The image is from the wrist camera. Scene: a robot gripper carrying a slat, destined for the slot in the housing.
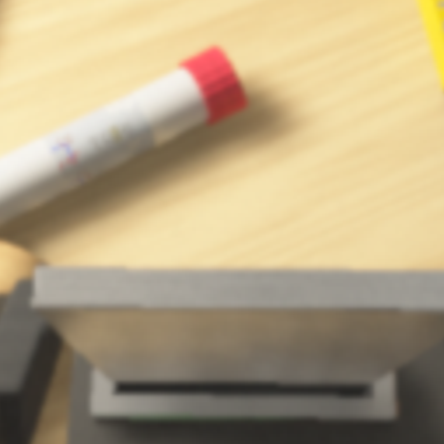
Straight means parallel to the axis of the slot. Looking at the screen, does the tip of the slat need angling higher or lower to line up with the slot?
Lower
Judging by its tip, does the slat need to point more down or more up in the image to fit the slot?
down
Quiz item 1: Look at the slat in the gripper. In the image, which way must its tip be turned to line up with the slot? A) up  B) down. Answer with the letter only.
B
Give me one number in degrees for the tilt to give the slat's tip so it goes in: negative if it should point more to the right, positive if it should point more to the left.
-2°
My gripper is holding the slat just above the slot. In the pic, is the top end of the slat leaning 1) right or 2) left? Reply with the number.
1
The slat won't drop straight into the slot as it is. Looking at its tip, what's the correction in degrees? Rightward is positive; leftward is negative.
+2°
